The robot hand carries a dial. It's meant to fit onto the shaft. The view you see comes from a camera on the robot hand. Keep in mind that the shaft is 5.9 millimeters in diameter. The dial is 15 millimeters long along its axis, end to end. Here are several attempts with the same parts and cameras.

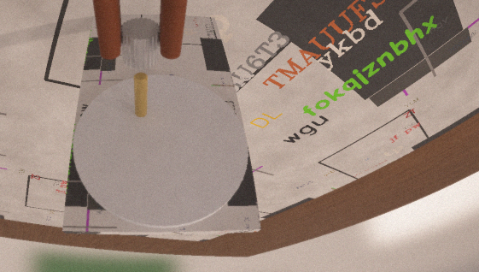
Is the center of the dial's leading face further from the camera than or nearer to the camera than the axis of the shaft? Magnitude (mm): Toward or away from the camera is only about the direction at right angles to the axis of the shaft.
0.0 mm
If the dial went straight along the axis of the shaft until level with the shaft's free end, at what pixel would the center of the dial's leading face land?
(140, 76)

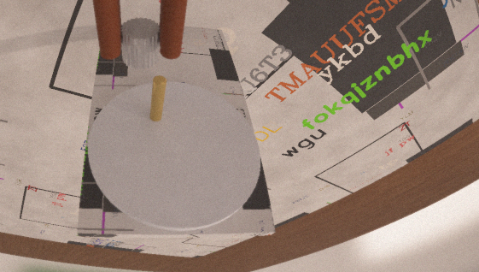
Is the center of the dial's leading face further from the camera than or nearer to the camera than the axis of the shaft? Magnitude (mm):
1.6 mm nearer
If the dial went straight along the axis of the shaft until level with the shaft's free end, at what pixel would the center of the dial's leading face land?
(139, 79)

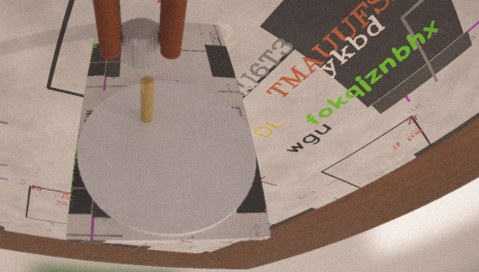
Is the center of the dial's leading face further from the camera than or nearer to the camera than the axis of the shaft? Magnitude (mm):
2.6 mm further
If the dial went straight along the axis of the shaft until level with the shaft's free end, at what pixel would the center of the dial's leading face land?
(140, 75)

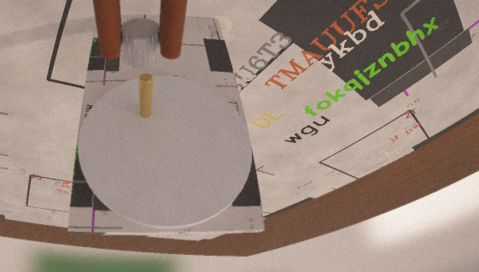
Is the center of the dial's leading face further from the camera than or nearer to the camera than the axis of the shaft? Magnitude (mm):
0.1 mm further
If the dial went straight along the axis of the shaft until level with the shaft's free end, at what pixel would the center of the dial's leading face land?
(140, 77)

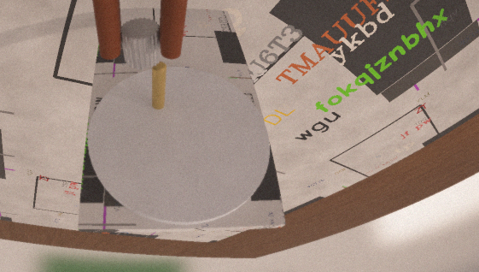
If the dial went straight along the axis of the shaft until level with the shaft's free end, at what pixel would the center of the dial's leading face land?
(143, 65)

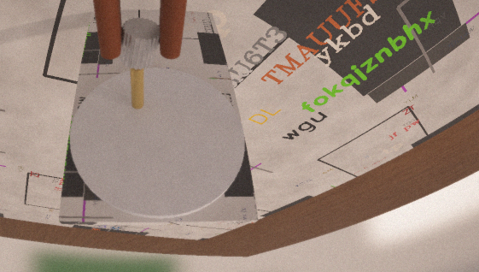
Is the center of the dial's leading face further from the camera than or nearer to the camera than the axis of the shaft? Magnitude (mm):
3.8 mm nearer
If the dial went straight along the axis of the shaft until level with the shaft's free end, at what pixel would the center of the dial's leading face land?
(137, 73)

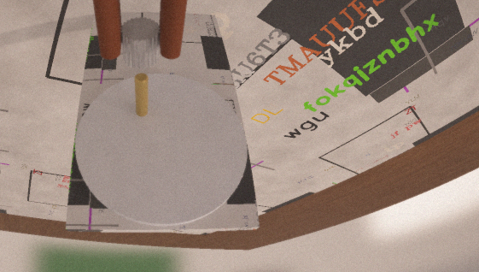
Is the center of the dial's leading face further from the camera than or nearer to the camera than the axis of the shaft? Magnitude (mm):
0.1 mm nearer
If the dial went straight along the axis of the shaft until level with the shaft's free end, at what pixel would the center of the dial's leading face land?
(141, 77)

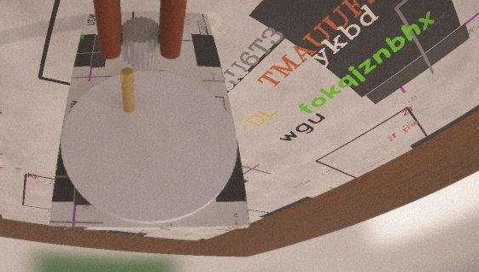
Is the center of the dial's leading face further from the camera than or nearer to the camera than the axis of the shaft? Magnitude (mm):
0.7 mm nearer
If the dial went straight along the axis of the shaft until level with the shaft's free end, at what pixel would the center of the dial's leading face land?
(140, 71)
